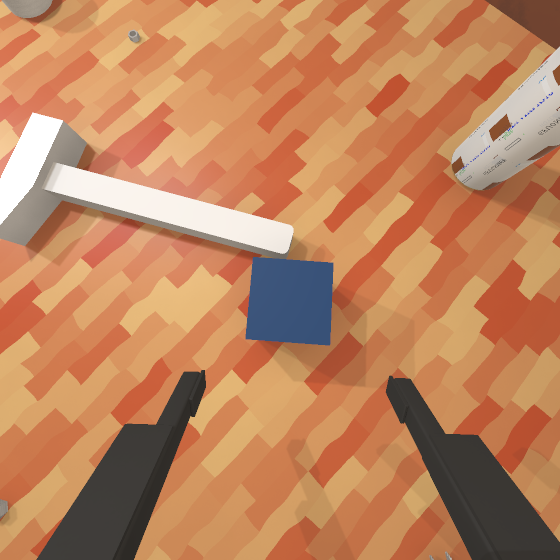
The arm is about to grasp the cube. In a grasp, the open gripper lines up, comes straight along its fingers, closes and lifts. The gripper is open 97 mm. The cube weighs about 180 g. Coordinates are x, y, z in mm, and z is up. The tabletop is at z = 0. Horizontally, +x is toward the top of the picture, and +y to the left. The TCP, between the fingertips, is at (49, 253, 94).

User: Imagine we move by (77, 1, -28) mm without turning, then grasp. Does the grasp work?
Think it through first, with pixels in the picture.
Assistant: Open fingertips: (220, 251) and (361, 256)
Their height above the table: 67 mm
Way in: clear.
Between the pads: nothing. They close 7 mm short of it.
Answer: No

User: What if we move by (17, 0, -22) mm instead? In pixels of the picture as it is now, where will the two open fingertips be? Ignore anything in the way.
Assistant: (216, 342) and (370, 347)

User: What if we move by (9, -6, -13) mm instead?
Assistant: (222, 358) and (387, 363)
